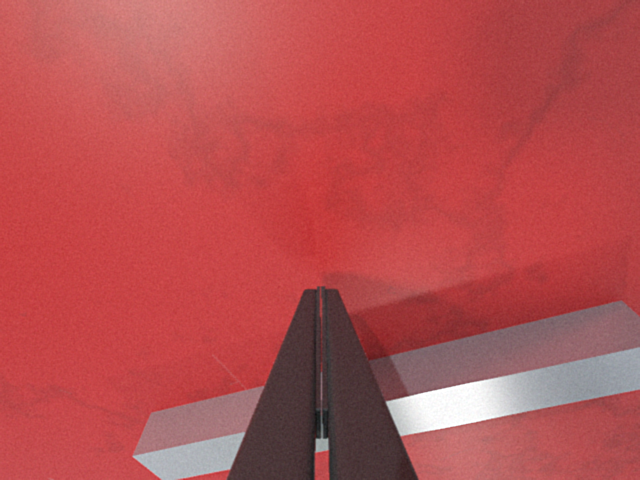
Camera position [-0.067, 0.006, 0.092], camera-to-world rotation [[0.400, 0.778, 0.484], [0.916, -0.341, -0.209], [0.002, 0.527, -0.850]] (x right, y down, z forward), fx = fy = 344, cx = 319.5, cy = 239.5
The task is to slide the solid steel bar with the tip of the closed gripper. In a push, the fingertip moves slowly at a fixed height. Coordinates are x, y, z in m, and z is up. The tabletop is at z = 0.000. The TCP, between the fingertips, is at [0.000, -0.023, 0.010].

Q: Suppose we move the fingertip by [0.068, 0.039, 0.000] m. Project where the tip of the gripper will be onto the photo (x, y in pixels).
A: [483, 391]

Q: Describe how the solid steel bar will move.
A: It slides, and turns clockwise by about 15° (seen from above).

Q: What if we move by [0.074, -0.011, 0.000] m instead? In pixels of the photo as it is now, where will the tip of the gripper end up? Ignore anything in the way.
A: [365, 428]

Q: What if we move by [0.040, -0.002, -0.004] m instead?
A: [356, 366]

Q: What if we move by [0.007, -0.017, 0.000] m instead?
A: [281, 329]
